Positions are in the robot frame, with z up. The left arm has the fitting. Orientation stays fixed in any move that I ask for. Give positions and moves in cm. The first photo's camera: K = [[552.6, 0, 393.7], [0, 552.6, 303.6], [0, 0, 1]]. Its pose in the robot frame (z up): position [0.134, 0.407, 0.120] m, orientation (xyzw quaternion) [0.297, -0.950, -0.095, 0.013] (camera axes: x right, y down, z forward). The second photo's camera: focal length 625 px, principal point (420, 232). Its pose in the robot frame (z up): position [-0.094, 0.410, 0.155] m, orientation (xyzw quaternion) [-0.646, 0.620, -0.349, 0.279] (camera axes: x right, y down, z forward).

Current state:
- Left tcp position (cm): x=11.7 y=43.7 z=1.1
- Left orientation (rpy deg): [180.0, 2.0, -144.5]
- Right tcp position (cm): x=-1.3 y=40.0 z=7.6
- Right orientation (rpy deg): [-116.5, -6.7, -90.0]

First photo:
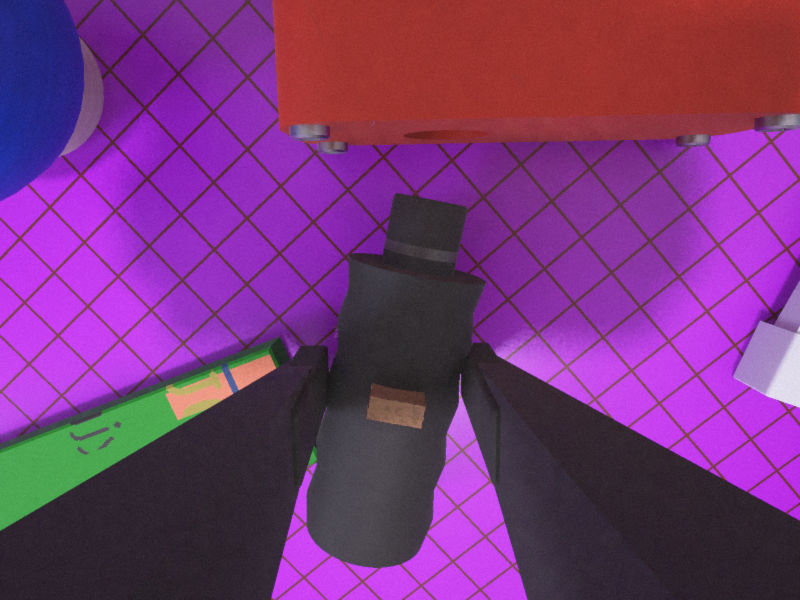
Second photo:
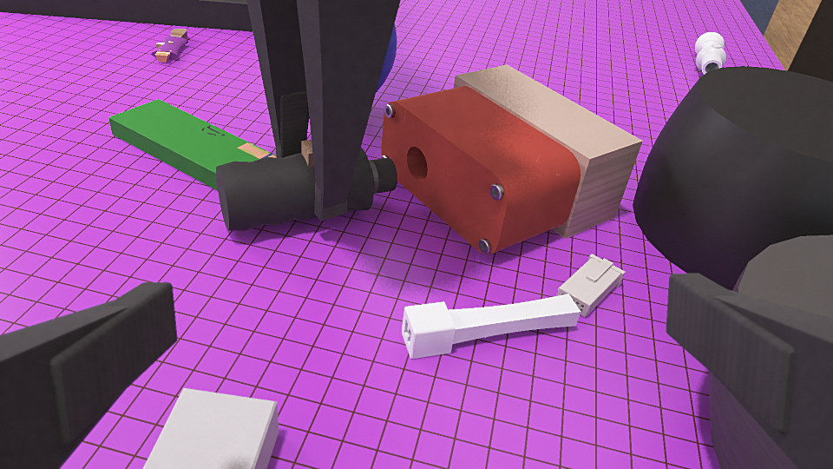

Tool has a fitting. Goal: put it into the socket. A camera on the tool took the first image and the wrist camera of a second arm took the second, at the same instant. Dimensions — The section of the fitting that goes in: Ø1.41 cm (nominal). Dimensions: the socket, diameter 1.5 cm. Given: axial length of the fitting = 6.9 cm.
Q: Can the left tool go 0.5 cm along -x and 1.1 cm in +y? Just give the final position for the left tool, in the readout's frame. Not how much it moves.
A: x=11.2 y=44.8 z=1.1

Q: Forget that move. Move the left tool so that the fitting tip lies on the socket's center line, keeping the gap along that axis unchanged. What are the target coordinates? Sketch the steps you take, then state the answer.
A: Now at x=11.7 y=43.7 z=1.1
Move by x=-0.2 y=-0.1 z=0.3
x: 11.7 - 0.2 = 11.5
y: 43.7 - 0.1 = 43.6
z: 1.1 + 0.3 = 1.4
So: x=11.5 y=43.6 z=1.4
